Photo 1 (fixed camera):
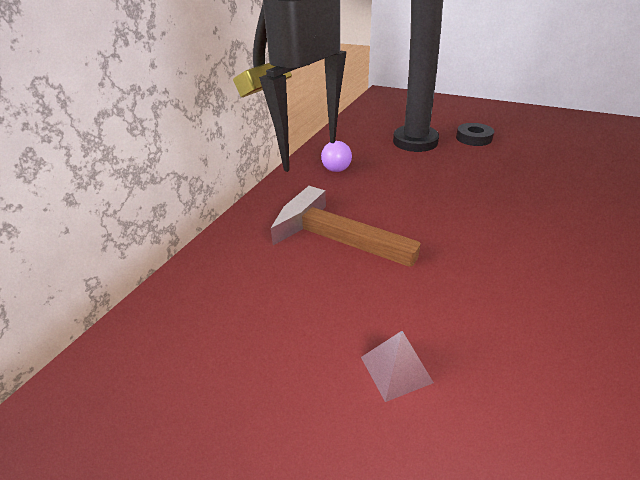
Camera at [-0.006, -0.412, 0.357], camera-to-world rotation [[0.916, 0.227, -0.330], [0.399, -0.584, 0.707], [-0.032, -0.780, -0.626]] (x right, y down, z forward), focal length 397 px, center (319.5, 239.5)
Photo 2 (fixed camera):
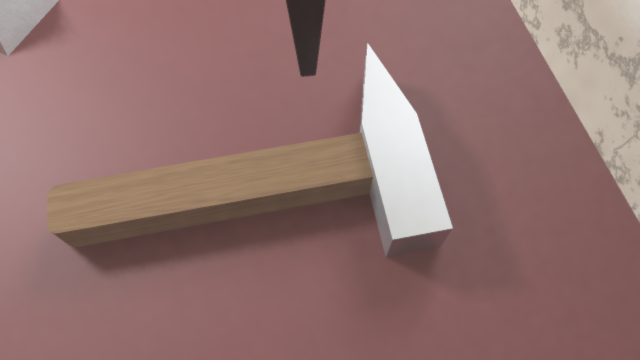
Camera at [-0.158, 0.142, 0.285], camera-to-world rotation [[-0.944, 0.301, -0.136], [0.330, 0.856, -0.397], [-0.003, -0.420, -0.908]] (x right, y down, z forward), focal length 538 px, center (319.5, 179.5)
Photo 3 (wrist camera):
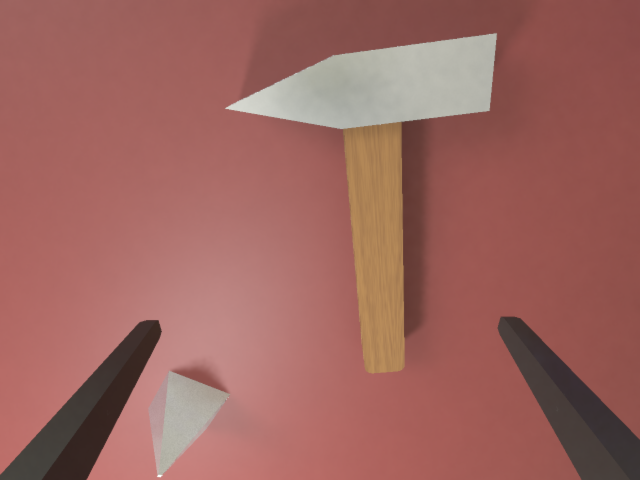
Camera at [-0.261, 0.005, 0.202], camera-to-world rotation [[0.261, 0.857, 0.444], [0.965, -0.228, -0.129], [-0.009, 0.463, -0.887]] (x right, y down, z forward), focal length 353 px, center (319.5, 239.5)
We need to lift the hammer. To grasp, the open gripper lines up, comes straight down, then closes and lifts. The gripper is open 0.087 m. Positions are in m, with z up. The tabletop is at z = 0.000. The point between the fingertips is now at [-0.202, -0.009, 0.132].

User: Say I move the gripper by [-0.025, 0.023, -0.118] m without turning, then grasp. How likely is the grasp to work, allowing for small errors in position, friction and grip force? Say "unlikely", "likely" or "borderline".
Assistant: likely

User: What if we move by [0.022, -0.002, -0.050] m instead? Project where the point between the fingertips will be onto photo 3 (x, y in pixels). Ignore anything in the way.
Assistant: [334, 282]

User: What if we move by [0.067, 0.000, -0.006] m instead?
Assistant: [375, 454]

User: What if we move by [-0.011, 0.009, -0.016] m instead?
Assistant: [349, 247]

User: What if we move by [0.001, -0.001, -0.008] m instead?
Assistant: [325, 309]

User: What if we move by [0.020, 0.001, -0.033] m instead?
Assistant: [344, 304]

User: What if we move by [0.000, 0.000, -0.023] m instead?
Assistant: [327, 274]
